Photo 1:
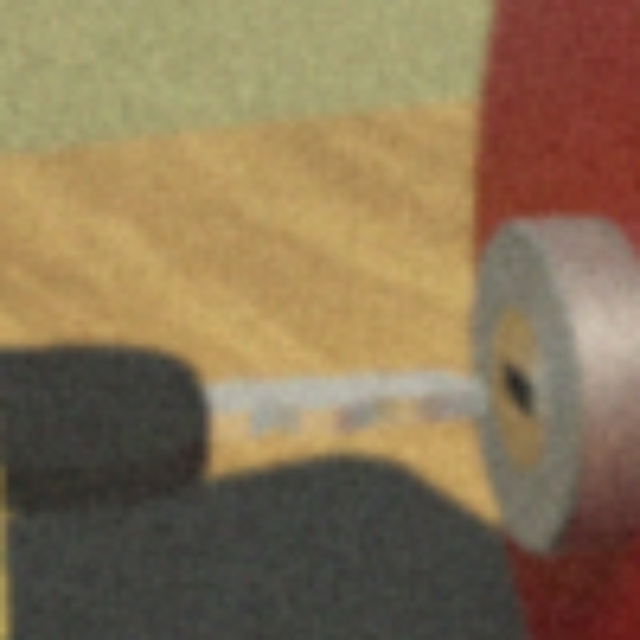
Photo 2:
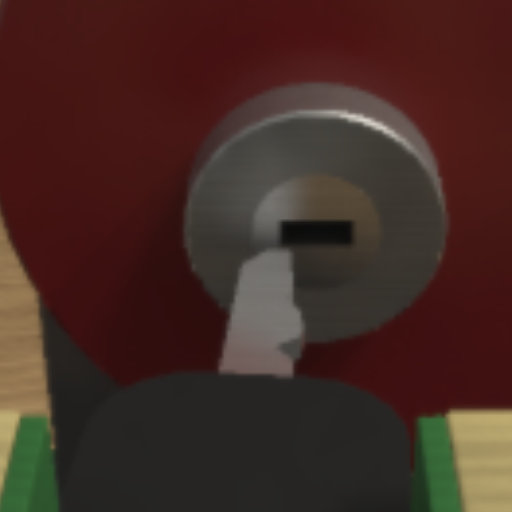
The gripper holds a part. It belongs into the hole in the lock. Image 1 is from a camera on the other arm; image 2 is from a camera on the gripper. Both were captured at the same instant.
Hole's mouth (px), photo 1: (519, 388)
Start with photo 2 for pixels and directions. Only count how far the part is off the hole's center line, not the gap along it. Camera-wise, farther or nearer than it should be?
Farther
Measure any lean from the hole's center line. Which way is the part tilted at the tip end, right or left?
Right
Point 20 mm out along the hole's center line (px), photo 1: (264, 410)
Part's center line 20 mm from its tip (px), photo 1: (228, 412)
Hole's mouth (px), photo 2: (316, 233)
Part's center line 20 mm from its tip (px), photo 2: (259, 379)
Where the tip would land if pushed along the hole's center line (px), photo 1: (503, 396)
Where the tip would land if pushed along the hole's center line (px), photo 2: (279, 251)
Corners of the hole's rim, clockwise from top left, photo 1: (504, 355), (535, 387), (534, 423), (503, 390)
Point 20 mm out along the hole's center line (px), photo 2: (321, 347)
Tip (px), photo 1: (482, 398)
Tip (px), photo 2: (279, 260)
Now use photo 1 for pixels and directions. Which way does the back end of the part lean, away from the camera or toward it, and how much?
Away from the camera, 5 degrees.
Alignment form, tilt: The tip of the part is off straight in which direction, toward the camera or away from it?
The tip is off straight by 5° toward the camera.
